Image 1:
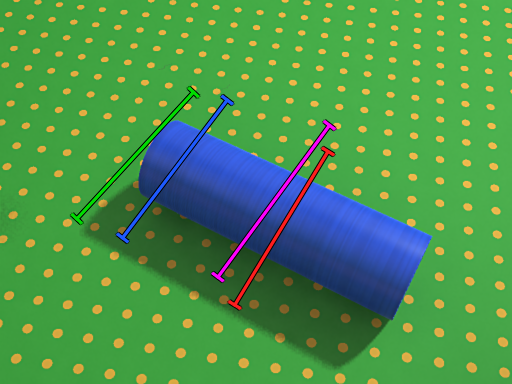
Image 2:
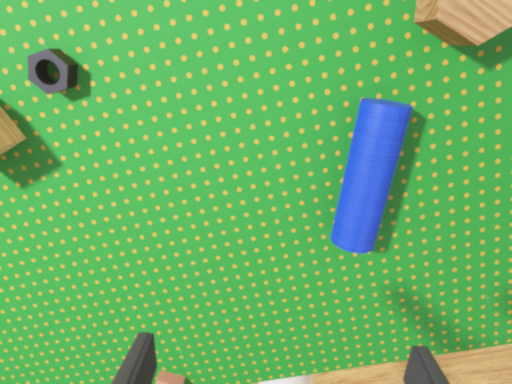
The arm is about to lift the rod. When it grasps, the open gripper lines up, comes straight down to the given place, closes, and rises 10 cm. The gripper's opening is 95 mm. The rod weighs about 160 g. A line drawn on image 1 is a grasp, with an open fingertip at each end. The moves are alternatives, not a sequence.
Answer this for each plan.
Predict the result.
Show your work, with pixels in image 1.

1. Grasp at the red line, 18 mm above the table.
Open fingertips: [234, 305] and [328, 151]
Way in: clear.
The fingers overlap it by 23 mm from their tips.
Width at the pads: 40 mm
Once gripped, the pads press on it head-on.
Weight: about 160 g
Center of mass: [280, 215], 3 mm horizontally from the middle of where it's gripped
The pads can hold that.
Answer: It's held firmly, and lifts cleanly.

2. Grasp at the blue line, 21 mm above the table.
Open fingertips: [122, 237] and [227, 100]
Way in: clear.
The fingers overlap it by 20 mm from their tips.
Width at the pads: 41 mm
Once gripped, the pads press on it about 5° from head-on.
Weight: about 160 g
Center of mass: [280, 215], 60 mm horizontally from the middle of where it's gripped
The pads can hold that.
Answer: It's held firmly, and lifts cleanly.
